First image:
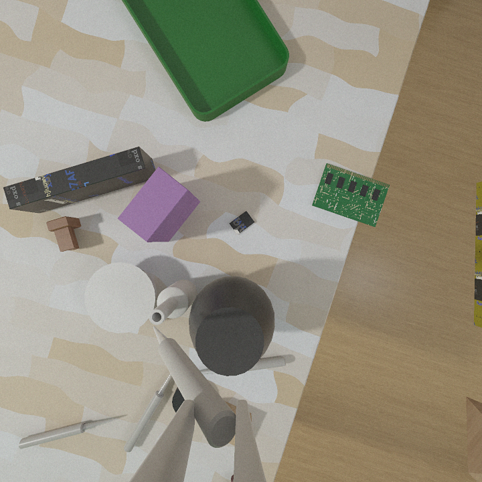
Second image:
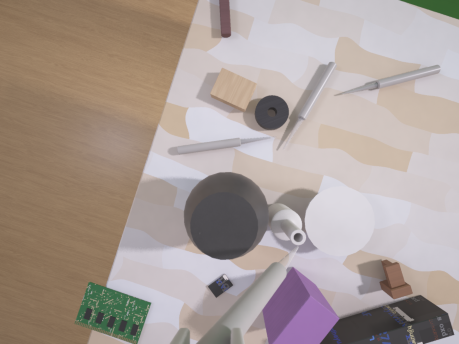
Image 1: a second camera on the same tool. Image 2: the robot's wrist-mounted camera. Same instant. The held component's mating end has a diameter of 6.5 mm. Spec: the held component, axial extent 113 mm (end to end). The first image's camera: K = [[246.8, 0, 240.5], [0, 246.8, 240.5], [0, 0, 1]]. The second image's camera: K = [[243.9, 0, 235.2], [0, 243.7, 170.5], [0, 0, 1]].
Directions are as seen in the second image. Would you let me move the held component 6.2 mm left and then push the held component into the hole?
No. That move goes the wrong way. Swing the held component's back end 29° right and 3° up in the image, pivoting on its tip. Shift the held component 6.2 mm right. Then push it straight in.
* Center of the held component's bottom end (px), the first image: (154, 327)
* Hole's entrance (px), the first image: (156, 317)
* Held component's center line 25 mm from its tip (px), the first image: (161, 338)
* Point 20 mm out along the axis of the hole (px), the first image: (146, 326)
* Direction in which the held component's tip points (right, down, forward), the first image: [-0.48, 0.04, 0.87]
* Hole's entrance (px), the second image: (298, 237)
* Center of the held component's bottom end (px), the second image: (297, 247)
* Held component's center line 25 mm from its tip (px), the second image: (286, 260)
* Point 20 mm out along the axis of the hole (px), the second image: (305, 245)
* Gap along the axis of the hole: 23.0 mm
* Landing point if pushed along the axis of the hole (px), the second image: (290, 237)
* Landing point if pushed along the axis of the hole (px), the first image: (164, 316)

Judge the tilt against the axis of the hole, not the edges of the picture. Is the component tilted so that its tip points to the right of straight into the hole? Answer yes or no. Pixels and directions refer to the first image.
no
